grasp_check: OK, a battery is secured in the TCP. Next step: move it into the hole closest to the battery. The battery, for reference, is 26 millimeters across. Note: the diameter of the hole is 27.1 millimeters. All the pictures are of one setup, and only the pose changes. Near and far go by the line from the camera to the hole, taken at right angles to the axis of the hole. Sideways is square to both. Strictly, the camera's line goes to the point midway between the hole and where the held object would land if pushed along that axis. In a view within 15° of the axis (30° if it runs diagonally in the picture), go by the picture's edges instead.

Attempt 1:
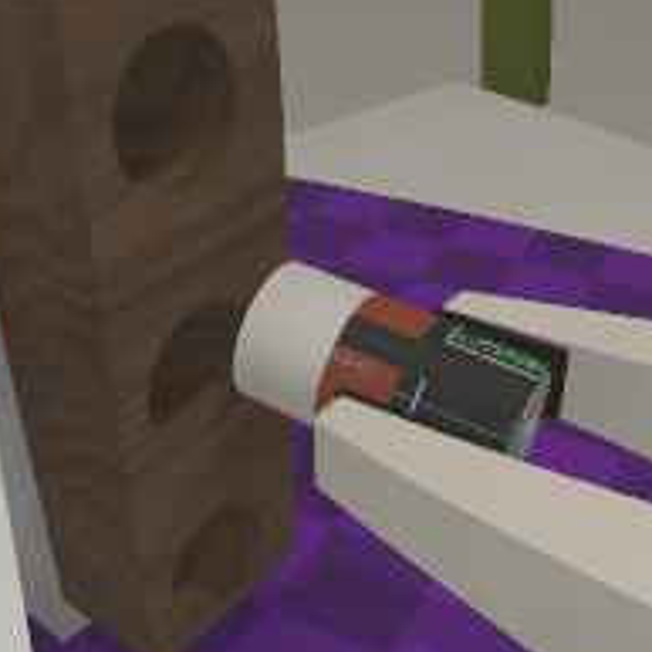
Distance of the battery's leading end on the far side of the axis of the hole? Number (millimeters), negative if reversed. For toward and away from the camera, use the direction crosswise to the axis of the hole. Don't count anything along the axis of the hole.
11.0
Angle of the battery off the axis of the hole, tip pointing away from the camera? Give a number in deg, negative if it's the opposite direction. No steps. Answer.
-9

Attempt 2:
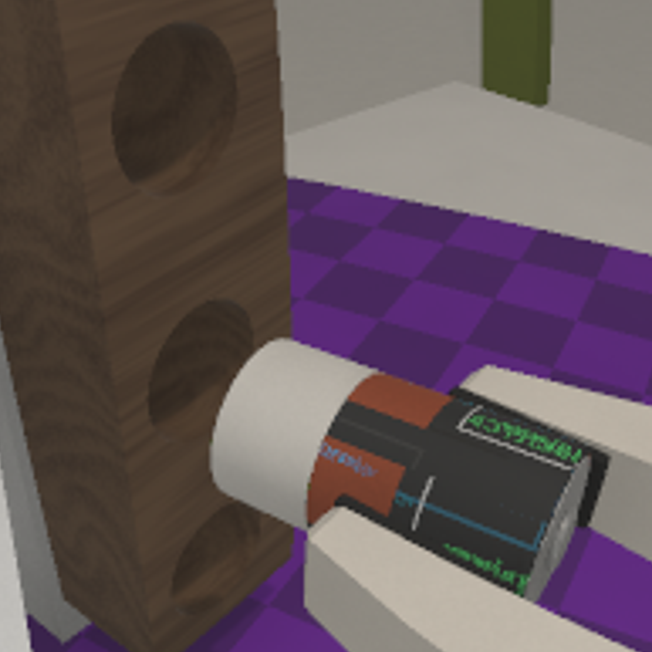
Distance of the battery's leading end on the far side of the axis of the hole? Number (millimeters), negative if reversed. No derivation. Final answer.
-6.9
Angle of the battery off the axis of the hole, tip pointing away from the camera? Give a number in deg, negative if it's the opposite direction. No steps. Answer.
-4

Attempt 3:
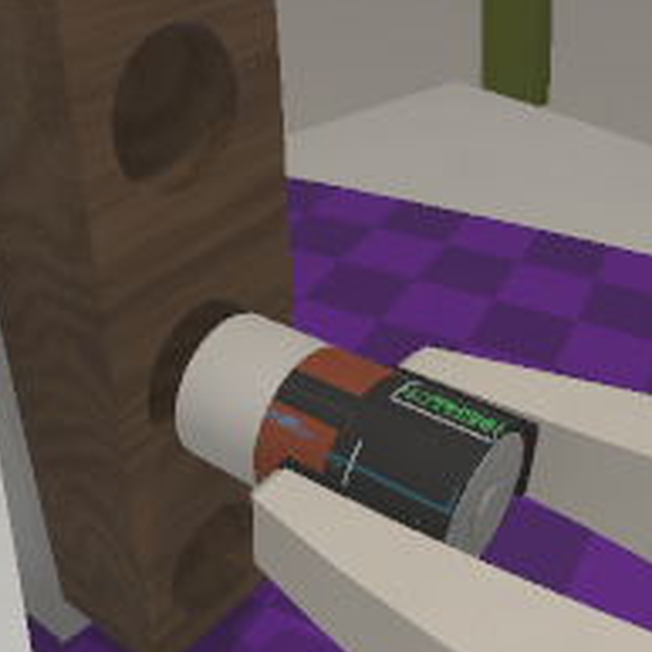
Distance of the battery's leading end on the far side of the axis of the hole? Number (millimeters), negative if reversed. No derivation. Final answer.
-0.1
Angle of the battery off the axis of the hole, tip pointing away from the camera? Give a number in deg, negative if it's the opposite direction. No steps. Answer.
0

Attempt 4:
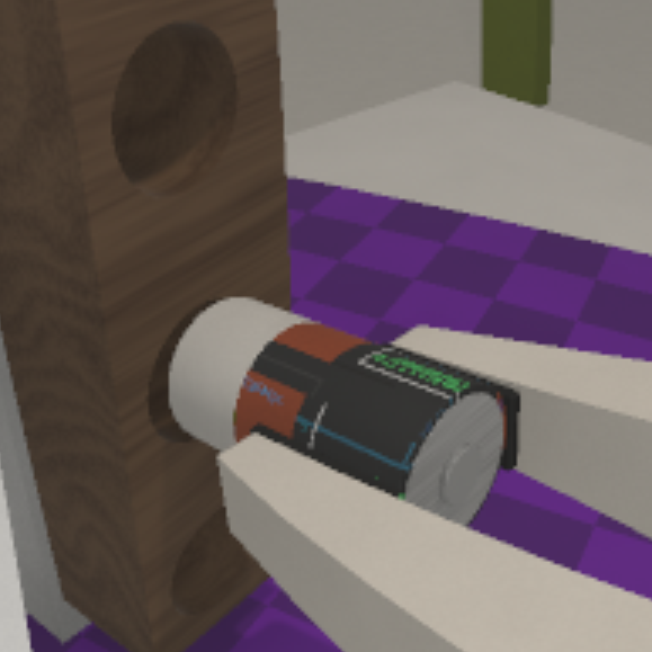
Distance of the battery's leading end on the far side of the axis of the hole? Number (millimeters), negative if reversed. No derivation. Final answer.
2.4
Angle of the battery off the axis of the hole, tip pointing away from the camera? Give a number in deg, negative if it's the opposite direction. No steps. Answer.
10

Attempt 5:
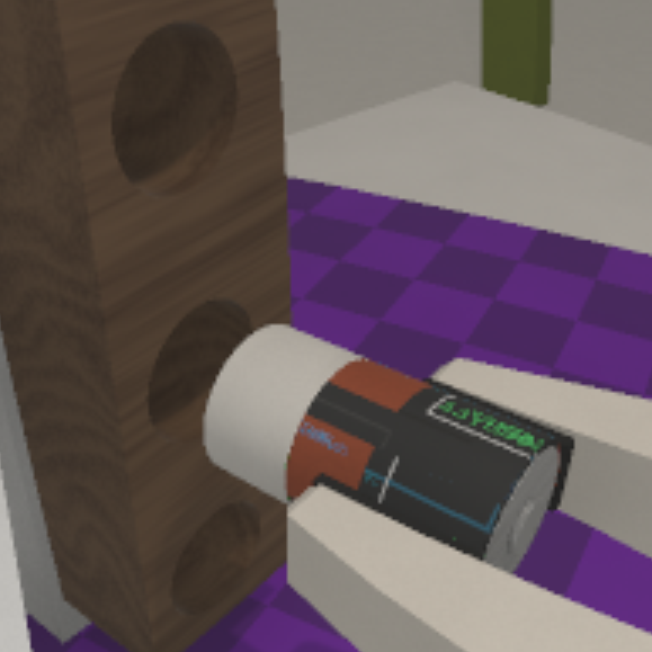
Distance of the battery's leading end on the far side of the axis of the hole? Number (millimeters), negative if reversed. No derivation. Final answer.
0.0
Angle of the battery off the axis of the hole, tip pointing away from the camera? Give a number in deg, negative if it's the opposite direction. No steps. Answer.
0

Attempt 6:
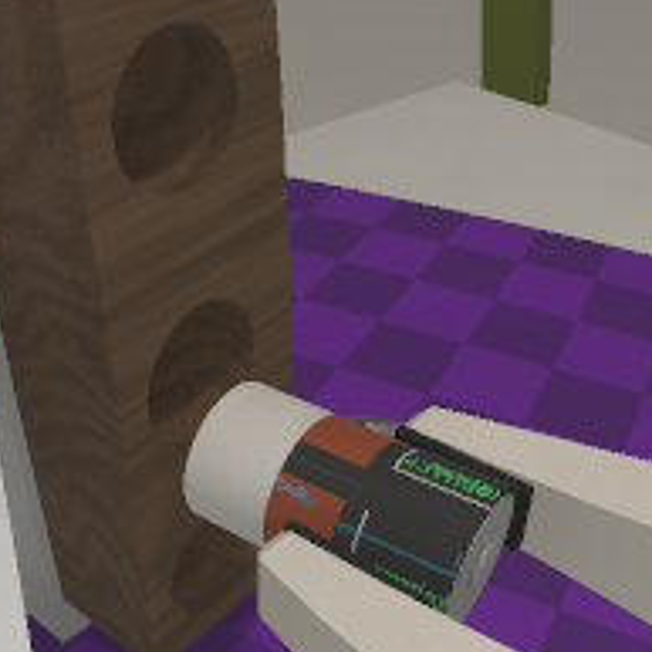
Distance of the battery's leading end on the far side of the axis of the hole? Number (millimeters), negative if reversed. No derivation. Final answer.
9.6
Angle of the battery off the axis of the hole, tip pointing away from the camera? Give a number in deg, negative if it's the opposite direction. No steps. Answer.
-4

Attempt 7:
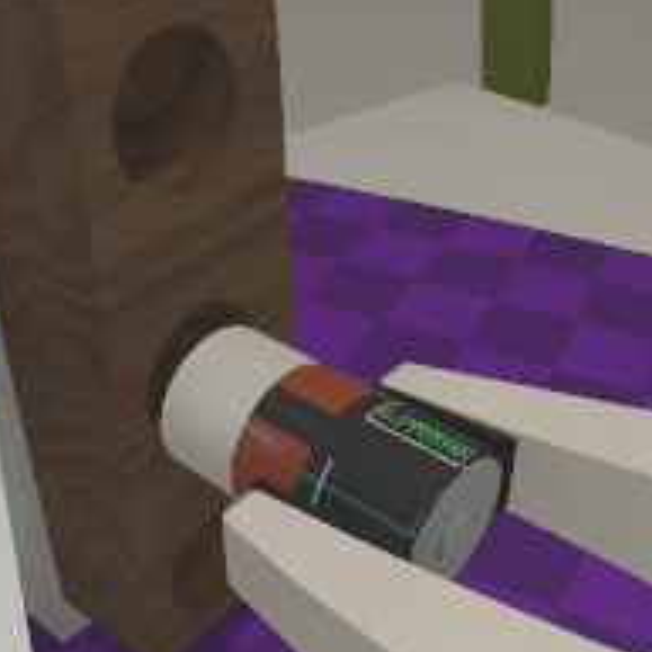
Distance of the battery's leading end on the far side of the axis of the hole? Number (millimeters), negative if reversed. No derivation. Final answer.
1.1
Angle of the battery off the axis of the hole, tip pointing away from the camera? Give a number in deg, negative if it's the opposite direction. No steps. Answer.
3

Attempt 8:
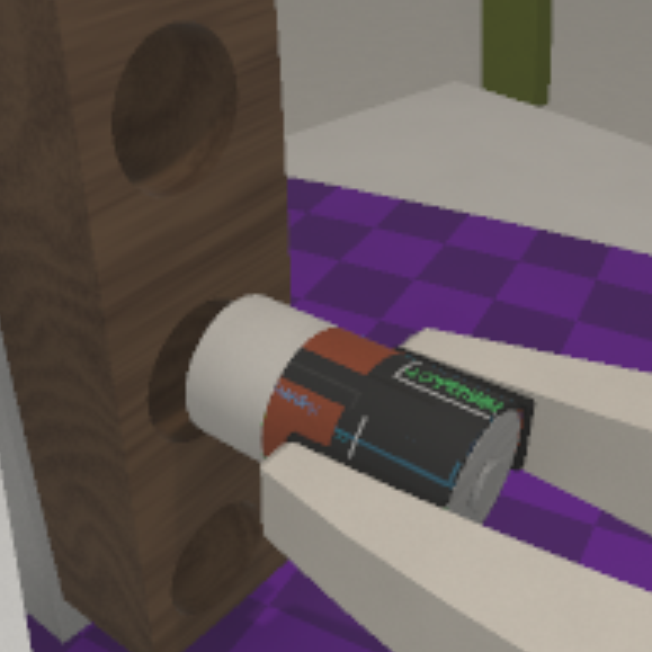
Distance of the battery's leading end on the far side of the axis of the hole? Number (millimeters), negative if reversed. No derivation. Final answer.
4.2
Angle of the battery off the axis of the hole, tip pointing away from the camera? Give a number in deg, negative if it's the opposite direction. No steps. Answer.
-1
